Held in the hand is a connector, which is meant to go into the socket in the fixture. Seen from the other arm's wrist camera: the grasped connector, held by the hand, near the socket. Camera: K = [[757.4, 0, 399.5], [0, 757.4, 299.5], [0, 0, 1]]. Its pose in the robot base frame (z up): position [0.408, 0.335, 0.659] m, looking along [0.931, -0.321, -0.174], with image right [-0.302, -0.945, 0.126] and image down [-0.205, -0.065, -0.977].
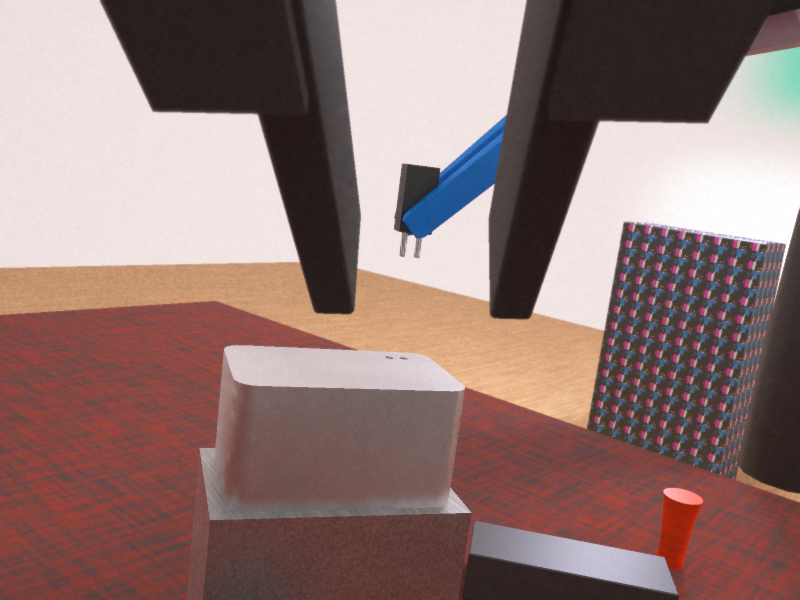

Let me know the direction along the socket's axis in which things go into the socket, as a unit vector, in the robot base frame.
[0.00, 0.00, -1.00]
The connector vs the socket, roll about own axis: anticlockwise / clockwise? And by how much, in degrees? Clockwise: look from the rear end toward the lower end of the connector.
0°
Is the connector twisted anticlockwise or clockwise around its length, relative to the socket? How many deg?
0°
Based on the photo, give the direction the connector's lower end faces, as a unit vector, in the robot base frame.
[0.00, 0.00, -1.00]
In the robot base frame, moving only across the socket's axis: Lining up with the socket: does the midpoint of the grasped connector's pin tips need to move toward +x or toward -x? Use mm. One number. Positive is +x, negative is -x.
+0.3
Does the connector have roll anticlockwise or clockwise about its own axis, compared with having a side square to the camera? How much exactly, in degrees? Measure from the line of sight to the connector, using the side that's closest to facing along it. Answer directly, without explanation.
19° anticlockwise
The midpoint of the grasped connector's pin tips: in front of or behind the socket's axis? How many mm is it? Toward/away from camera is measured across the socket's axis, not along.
0.4 mm in front
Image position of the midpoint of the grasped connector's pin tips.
(409, 257)
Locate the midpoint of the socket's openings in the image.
(396, 357)
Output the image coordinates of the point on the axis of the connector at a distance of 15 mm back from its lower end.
(415, 211)
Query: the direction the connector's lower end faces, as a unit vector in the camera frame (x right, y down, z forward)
[-0.12, 0.98, 0.17]
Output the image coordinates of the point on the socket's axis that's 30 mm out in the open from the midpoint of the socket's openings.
(407, 270)
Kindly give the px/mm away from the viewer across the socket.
0.7
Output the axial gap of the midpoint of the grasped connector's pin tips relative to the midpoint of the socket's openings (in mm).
34.4
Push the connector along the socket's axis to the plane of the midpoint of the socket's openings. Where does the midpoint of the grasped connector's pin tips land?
(396, 358)
